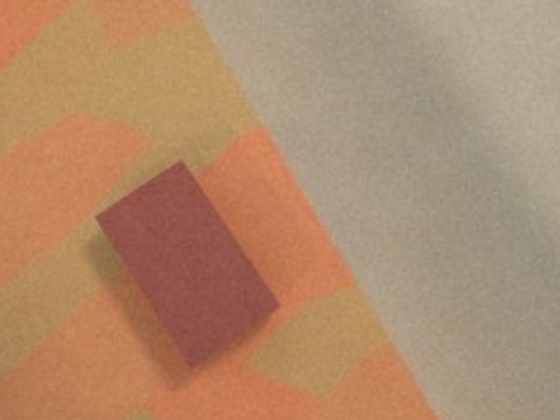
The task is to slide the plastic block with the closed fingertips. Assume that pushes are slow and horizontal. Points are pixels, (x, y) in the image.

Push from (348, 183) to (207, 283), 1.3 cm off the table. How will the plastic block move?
It slides, and turns clockwise by about 25° (seen from above).
